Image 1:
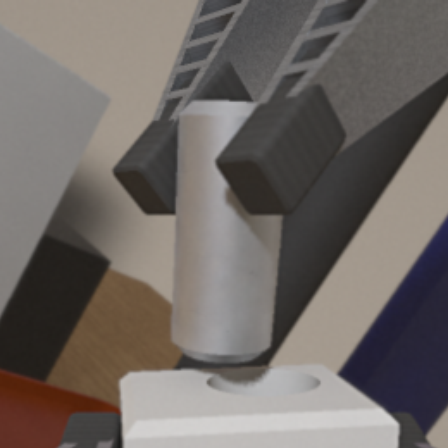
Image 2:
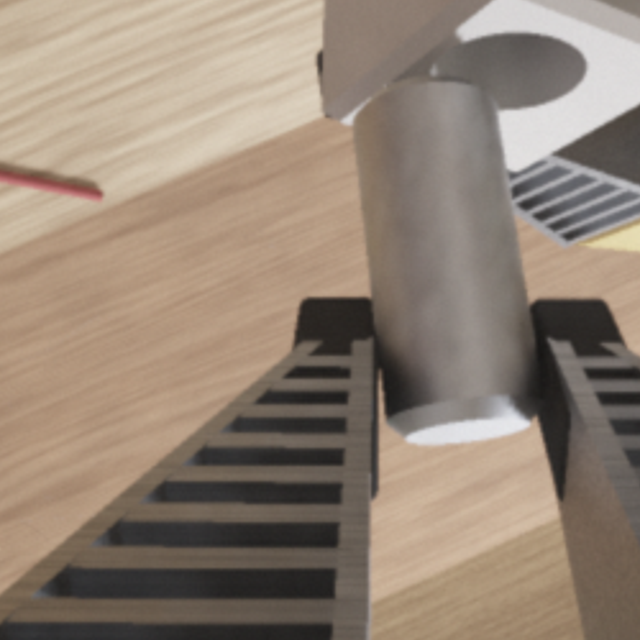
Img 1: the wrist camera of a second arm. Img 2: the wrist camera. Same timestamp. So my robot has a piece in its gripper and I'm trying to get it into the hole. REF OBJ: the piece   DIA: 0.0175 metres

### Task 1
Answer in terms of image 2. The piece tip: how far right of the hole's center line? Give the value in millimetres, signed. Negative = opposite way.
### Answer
-10.4
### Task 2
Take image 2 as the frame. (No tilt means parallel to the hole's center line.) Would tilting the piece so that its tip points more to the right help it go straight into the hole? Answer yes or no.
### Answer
yes
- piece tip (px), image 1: (220, 351)
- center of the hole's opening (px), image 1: (263, 381)
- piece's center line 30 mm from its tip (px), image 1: (231, 170)
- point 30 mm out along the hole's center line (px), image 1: (265, 192)
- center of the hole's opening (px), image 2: (508, 74)
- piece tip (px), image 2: (422, 103)
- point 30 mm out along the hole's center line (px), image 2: (517, 312)
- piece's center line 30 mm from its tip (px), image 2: (455, 344)
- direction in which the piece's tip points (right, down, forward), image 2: [-0.11, -0.95, 0.31]
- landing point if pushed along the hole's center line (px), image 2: (422, 76)
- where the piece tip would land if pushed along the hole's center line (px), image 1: (220, 371)
